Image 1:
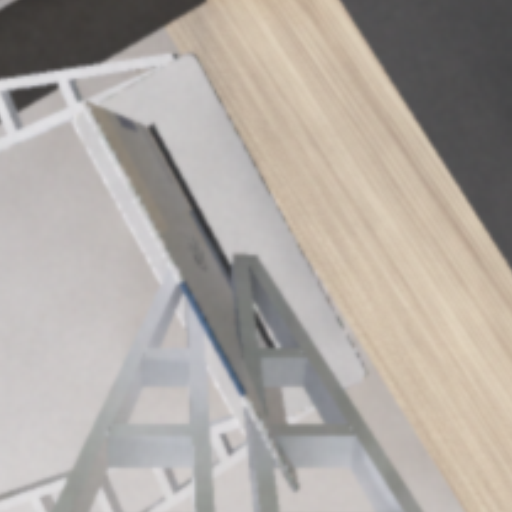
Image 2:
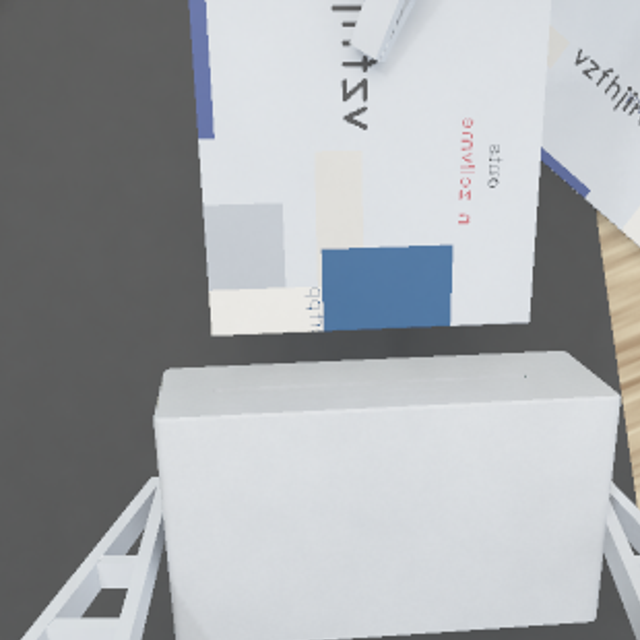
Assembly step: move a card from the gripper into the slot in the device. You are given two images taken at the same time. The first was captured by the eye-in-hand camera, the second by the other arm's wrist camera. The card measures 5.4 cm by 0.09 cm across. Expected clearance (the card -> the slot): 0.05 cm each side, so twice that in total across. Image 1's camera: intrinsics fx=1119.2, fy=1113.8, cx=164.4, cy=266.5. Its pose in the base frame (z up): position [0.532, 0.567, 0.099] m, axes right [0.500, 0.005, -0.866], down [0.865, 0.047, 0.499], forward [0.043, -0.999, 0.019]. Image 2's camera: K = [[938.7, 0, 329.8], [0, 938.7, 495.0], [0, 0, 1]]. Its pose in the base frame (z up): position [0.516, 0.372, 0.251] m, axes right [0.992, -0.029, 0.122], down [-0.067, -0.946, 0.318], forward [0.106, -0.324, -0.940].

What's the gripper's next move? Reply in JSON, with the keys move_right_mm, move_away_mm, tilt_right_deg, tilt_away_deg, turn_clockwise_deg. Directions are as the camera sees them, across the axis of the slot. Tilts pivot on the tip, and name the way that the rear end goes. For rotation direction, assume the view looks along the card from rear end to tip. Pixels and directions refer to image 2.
{"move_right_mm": -0.1, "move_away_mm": 0.4, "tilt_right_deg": 0, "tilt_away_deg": 0, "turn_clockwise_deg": 0}
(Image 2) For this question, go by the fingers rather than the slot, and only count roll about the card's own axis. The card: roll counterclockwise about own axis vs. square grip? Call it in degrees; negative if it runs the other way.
+29
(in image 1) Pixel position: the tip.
[210, 247]
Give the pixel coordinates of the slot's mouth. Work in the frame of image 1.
[213, 242]
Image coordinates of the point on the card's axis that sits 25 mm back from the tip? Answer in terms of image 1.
[206, 257]
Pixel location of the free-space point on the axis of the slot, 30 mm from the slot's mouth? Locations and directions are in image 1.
[208, 254]
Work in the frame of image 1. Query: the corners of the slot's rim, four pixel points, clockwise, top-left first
[146, 129], [154, 124], [280, 355], [271, 359]
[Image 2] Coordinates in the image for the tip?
[372, 328]
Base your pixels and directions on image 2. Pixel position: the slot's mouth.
[371, 382]
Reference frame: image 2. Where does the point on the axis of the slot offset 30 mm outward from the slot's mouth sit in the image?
[371, 203]
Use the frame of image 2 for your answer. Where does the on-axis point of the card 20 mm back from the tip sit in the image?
[372, 205]
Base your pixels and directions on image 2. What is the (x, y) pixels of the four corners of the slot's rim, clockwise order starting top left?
[215, 388], [522, 374], [525, 377], [215, 392]
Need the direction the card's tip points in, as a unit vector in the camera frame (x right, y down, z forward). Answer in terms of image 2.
[0.02, 0.92, 0.40]
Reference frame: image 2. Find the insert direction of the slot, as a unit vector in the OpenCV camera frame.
[0.02, 0.91, 0.41]
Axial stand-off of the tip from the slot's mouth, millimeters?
10 mm
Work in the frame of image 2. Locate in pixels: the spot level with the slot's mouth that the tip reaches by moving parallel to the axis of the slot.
[372, 383]
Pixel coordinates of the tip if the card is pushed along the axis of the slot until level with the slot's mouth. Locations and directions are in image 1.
[211, 243]
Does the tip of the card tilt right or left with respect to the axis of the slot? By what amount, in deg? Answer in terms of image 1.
0 deg
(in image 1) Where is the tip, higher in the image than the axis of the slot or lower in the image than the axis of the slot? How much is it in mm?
0 mm
